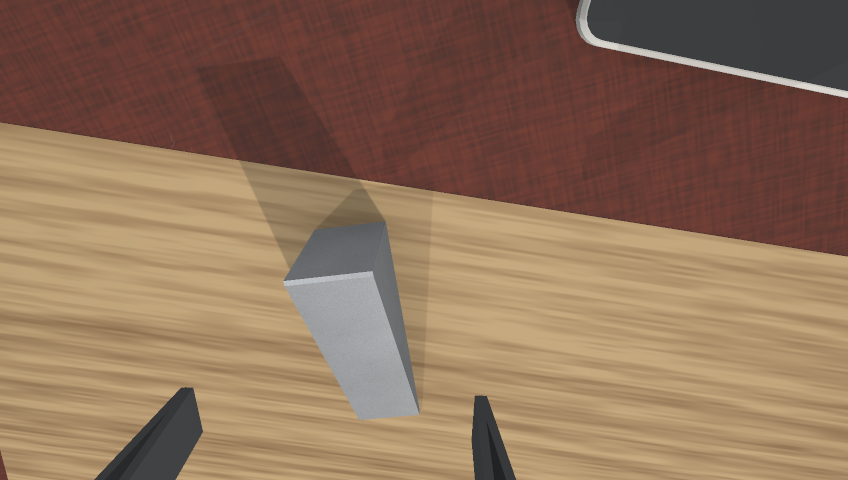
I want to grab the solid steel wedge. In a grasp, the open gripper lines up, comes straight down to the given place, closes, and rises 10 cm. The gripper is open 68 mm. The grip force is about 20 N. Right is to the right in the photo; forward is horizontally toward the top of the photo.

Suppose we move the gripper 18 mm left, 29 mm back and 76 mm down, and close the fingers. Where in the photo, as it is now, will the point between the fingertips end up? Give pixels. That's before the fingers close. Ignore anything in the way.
(332, 334)

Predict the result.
It's held firmly, and lifts cleanly.
